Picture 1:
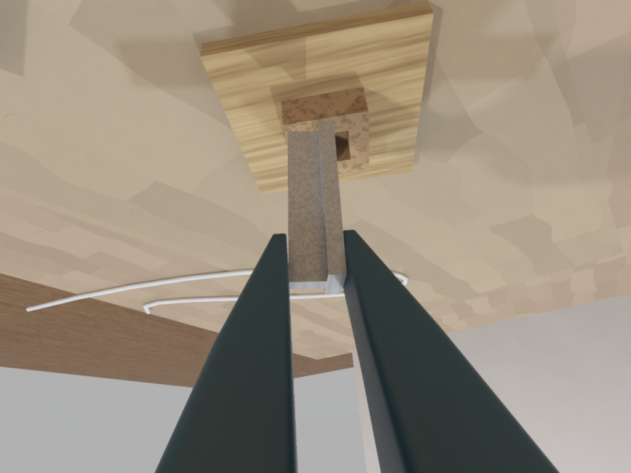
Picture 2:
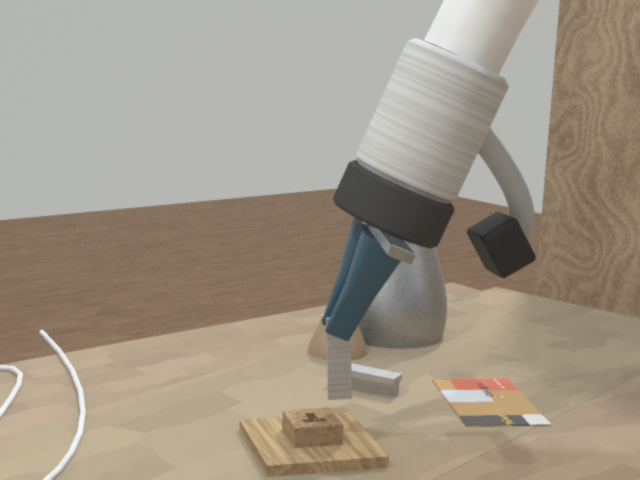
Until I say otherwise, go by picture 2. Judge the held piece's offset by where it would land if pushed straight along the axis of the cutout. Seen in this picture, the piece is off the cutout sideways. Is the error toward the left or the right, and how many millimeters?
Toward the right, 14 mm
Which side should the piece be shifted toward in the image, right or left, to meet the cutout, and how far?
Left, 14 mm
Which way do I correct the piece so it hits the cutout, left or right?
left
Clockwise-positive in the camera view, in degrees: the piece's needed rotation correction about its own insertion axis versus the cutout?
-10°
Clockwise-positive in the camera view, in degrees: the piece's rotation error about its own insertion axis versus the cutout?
10°
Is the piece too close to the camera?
No.
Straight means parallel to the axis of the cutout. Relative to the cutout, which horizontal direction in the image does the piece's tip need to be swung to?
Left
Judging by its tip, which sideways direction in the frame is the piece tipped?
Right
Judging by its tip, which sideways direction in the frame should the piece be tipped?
Left
